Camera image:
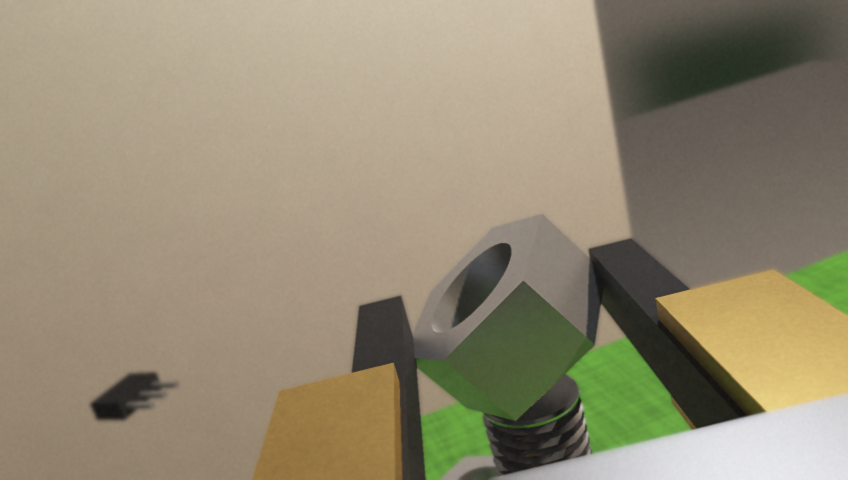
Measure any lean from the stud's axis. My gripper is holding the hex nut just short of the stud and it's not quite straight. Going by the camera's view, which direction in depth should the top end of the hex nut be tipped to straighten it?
Away from the camera
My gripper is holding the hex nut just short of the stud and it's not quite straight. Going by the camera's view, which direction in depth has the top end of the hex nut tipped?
Toward the camera
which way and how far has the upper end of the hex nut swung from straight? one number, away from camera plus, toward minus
-2.8°
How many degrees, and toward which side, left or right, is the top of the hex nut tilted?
33.2 degrees, left
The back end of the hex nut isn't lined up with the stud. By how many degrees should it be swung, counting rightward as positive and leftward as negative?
+33.2°
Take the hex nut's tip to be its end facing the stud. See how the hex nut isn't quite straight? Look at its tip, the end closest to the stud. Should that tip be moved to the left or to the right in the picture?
Left
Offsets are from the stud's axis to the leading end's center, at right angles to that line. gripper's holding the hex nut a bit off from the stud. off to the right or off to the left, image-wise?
to the right
